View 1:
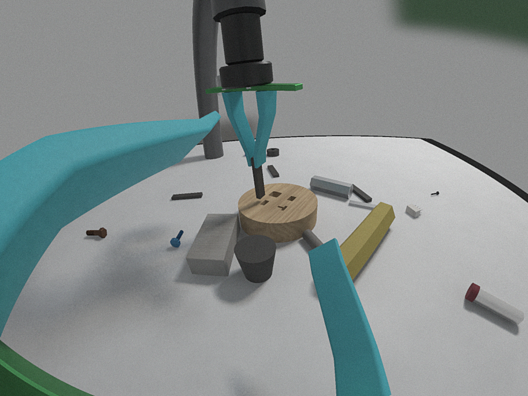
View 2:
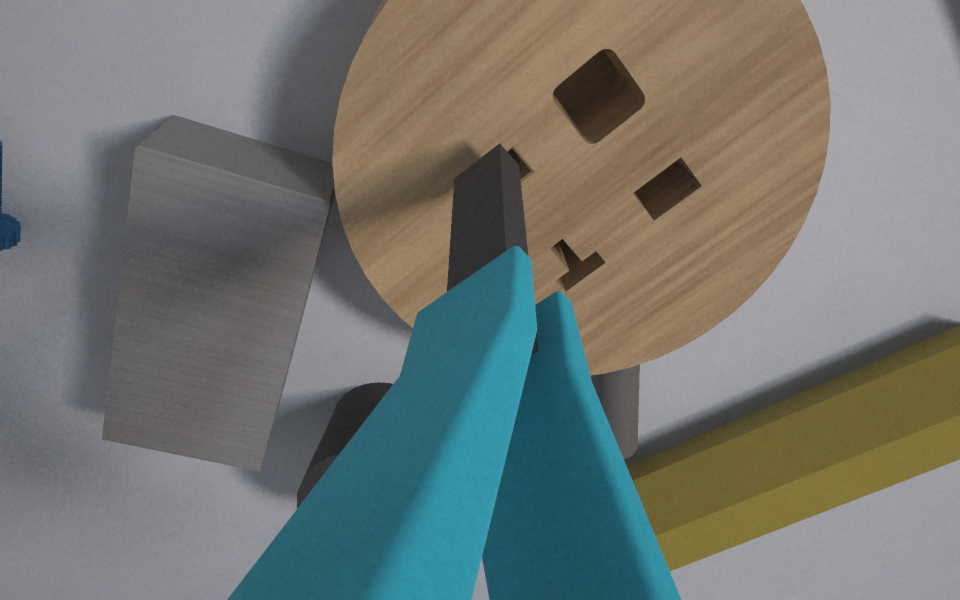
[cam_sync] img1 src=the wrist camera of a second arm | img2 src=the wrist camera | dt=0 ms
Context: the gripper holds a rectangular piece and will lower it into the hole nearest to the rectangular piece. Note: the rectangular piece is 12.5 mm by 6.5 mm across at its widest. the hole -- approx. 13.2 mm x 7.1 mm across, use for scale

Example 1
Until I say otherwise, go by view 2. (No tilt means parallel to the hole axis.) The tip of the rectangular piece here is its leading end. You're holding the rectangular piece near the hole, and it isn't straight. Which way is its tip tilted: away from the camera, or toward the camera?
toward
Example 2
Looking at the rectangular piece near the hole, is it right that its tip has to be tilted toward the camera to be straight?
No
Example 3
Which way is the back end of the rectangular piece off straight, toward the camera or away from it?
Away from the camera, by 5°.
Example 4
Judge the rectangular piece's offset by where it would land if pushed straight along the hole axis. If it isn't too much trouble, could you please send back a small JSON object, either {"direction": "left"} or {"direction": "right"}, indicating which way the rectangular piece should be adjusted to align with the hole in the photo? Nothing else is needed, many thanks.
{"direction": "right"}
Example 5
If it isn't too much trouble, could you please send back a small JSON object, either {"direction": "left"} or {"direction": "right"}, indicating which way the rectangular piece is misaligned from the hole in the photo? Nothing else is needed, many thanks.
{"direction": "left"}
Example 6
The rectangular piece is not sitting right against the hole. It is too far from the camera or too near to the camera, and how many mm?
Too near to the camera, by 5 mm.
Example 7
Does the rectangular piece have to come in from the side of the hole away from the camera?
No
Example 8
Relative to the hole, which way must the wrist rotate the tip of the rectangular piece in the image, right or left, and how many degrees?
Left, 5 degrees
